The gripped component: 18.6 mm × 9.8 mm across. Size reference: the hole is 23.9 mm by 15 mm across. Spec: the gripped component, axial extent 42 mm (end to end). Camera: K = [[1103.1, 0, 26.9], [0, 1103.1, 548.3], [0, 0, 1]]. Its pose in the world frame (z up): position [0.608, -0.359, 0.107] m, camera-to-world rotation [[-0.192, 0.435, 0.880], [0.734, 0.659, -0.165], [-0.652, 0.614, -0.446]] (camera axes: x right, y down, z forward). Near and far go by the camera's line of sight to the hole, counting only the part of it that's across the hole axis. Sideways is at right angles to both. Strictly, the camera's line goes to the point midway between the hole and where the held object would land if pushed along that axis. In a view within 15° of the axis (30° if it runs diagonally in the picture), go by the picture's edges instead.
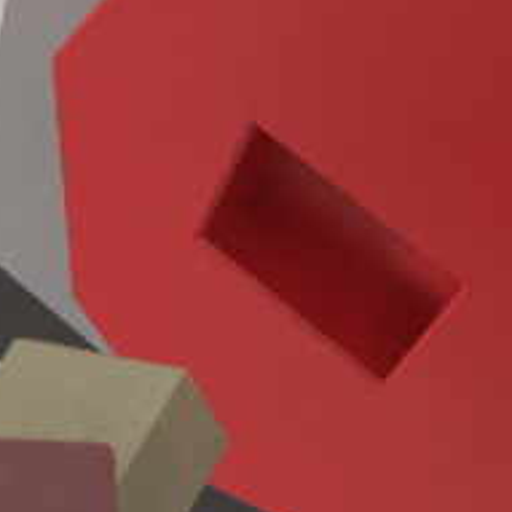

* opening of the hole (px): (319, 262)
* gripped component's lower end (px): (123, 382)
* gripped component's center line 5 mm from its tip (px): (94, 429)
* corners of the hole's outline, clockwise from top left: (252, 127), (461, 289), (380, 385), (198, 239)
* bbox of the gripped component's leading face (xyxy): [27, 338, 224, 429]
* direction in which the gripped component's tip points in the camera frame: [0.51, -0.83, 0.22]
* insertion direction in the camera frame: [0.65, -0.61, 0.45]
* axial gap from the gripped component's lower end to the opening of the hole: 26 mm
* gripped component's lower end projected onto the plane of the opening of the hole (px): (285, 238)
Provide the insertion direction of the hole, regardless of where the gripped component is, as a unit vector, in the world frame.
[0.00, 0.00, -1.00]
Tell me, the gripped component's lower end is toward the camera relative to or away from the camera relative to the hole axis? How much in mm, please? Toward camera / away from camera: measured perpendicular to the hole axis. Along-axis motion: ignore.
away, 1 mm
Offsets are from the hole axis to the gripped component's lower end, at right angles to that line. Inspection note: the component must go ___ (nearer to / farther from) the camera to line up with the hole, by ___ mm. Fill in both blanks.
Nearer to, 1 mm
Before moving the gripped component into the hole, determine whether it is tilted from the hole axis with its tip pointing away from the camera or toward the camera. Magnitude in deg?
toward, 13°
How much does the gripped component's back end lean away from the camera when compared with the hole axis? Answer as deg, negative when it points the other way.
13
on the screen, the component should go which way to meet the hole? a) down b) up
a
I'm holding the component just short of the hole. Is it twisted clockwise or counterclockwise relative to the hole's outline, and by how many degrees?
Counterclockwise, 37 degrees.
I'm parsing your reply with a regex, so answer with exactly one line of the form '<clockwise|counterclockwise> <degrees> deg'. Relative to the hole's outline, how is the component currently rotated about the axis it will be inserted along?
counterclockwise 37 deg
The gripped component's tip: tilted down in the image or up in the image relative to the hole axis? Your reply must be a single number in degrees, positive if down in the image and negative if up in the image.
-16
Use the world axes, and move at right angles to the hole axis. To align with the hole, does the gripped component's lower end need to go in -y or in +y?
+y
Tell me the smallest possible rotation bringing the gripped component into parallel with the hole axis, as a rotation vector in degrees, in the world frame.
[13, -16, 0]
